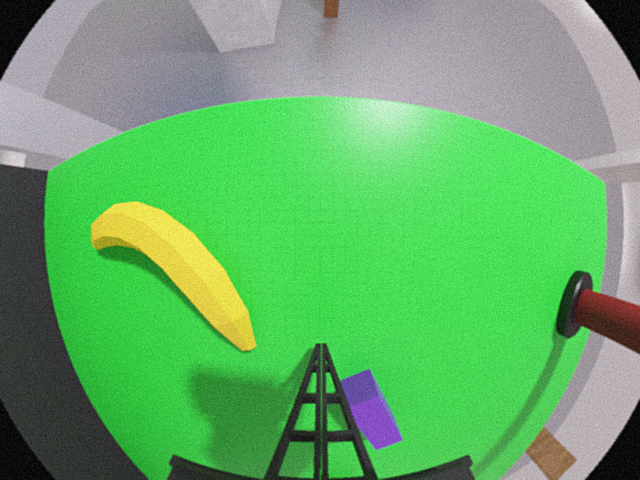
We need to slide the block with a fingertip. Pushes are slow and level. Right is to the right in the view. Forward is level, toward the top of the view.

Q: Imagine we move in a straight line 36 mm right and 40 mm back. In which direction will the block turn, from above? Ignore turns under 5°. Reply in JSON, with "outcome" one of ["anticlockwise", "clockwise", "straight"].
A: {"outcome": "clockwise"}
